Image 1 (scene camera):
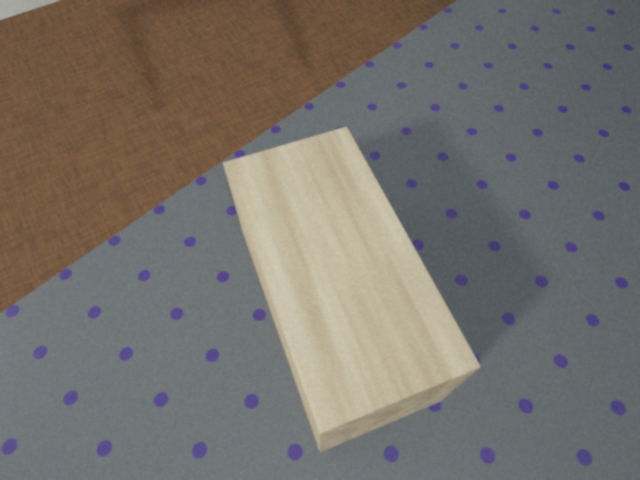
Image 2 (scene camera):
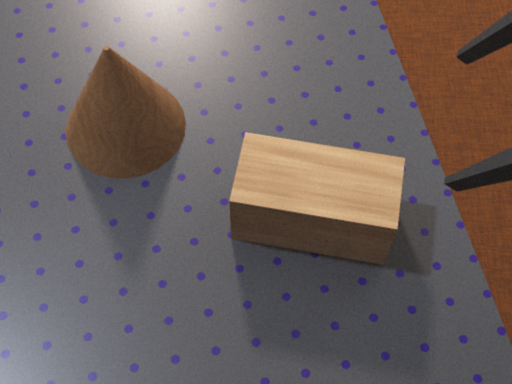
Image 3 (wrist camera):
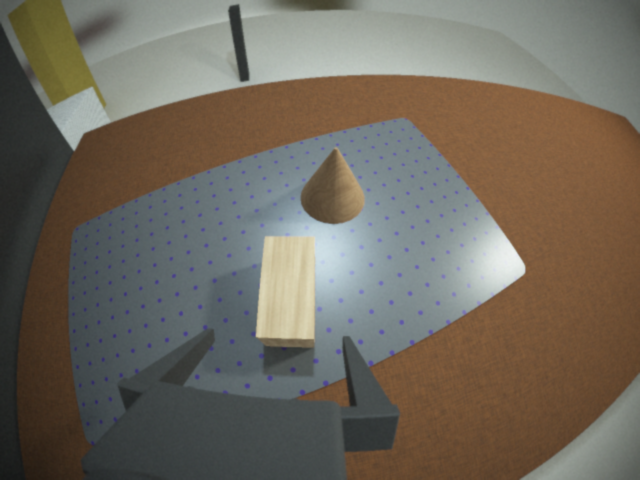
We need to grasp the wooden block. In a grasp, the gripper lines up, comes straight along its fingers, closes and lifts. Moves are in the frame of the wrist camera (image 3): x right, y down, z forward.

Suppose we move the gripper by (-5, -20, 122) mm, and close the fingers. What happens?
It's held firmly, and lifts cleanly.
